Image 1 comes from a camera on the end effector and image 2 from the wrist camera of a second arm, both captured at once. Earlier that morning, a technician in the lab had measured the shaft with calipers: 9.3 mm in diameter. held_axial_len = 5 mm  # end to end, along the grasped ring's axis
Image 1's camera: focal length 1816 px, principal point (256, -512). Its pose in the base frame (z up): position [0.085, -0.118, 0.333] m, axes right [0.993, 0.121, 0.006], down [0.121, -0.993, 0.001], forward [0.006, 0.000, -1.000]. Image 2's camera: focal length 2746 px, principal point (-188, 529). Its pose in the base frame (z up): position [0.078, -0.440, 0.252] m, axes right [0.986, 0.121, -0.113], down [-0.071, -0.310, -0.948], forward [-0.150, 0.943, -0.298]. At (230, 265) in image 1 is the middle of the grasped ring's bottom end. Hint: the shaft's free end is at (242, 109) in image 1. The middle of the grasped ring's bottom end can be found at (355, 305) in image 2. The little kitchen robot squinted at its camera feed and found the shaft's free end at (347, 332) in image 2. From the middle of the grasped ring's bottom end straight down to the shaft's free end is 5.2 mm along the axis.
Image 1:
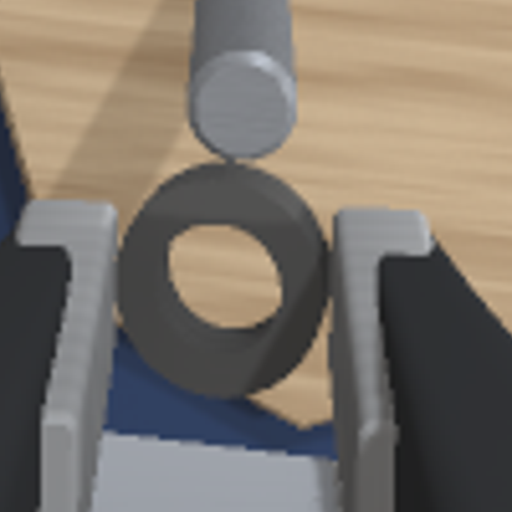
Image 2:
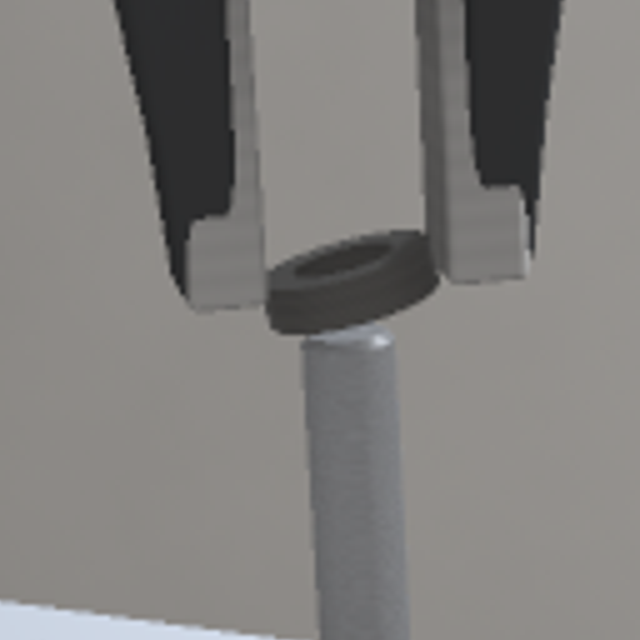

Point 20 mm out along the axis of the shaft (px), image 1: (241, 205)
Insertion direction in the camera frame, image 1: [-0.01, 0.00, 1.00]
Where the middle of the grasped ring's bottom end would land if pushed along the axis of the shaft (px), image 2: (358, 358)
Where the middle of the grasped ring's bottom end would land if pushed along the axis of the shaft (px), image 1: (230, 238)
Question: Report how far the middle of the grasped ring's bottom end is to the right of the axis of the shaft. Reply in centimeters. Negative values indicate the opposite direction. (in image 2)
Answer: +0.1
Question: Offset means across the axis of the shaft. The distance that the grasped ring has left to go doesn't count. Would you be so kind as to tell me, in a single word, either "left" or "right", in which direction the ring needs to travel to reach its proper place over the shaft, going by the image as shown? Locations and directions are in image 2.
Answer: left
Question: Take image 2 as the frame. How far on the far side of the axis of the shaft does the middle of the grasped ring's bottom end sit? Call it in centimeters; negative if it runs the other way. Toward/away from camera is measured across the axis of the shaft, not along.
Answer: -1.1
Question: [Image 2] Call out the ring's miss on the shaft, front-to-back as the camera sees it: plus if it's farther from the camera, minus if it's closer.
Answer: -11 mm
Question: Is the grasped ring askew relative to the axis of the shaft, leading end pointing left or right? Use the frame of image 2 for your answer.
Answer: Right
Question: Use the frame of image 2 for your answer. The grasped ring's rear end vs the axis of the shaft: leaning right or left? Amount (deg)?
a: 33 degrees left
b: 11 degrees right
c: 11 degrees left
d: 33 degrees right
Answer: c
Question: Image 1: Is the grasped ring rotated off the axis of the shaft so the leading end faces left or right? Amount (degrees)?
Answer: 11 degrees right
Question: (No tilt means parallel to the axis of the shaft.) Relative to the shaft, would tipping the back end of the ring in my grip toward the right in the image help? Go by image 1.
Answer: Yes
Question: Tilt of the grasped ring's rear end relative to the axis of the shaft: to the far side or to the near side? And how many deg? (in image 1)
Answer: 1 degree to the near side
